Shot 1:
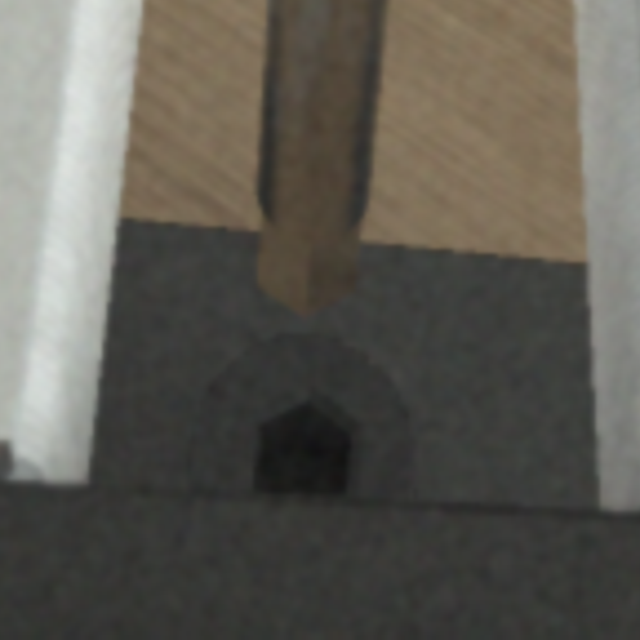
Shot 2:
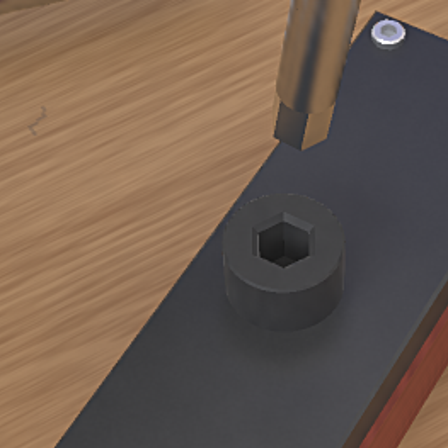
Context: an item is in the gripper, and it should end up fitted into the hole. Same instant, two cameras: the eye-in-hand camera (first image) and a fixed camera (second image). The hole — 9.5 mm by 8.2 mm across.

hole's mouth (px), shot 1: (302, 456)
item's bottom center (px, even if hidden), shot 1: (306, 265)
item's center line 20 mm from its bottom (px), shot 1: (320, 103)
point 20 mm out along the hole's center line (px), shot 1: (302, 360)
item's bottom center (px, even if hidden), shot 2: (298, 127)
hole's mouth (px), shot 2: (283, 240)
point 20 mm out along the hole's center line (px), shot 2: (281, 161)
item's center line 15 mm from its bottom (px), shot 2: (311, 65)
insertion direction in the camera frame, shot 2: [-0.01, 0.51, 0.86]
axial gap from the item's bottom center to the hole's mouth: 30 mm
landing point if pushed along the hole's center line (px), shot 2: (300, 248)
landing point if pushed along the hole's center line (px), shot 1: (306, 416)

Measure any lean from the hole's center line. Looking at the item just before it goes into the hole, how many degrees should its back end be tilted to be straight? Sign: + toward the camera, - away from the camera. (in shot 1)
+9°

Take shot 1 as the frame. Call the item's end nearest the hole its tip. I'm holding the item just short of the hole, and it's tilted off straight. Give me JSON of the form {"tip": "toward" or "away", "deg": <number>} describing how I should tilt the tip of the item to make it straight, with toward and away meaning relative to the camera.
{"tip": "away", "deg": 9}

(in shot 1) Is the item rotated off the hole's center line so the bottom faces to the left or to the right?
left

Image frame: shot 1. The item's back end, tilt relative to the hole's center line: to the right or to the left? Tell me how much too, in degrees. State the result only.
3 deg right

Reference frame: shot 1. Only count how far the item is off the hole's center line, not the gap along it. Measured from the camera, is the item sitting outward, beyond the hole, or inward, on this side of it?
Outward
